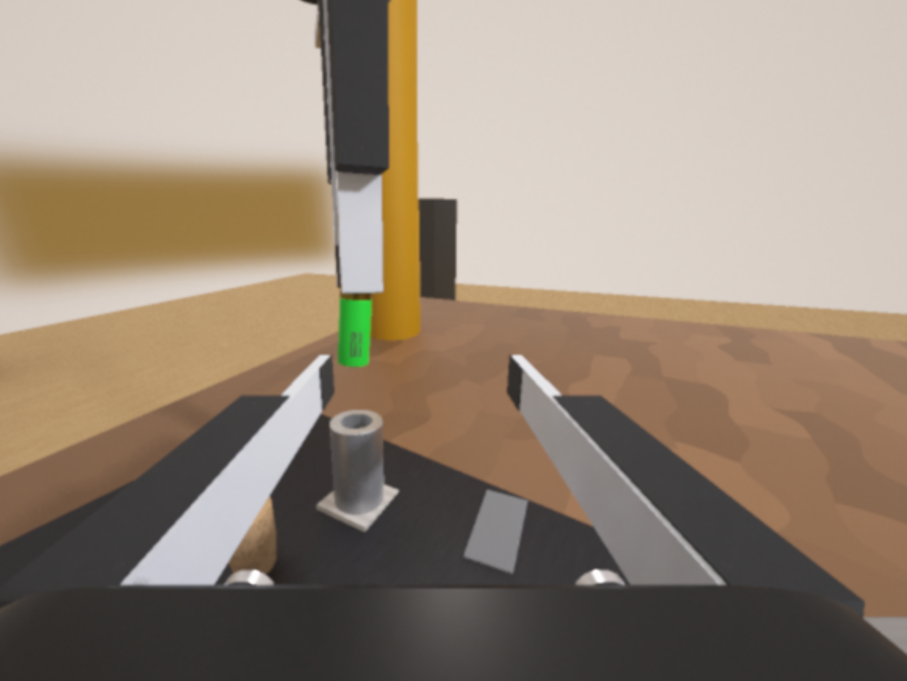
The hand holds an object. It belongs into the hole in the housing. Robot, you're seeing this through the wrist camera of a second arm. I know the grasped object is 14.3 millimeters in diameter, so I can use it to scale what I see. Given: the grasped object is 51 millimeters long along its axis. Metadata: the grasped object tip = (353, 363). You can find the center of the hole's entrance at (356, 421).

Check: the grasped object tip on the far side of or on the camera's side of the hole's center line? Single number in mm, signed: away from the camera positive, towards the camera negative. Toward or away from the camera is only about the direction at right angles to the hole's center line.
3.2
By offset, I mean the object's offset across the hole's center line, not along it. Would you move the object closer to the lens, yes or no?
Yes
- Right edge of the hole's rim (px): (372, 419)
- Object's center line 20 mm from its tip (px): (354, 320)
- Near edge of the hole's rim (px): (356, 428)
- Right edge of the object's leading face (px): (368, 363)
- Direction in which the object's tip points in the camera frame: [-0.08, 0.97, 0.23]
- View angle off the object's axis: 74 degrees
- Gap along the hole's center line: 28.4 mm
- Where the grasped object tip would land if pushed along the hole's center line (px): (355, 418)
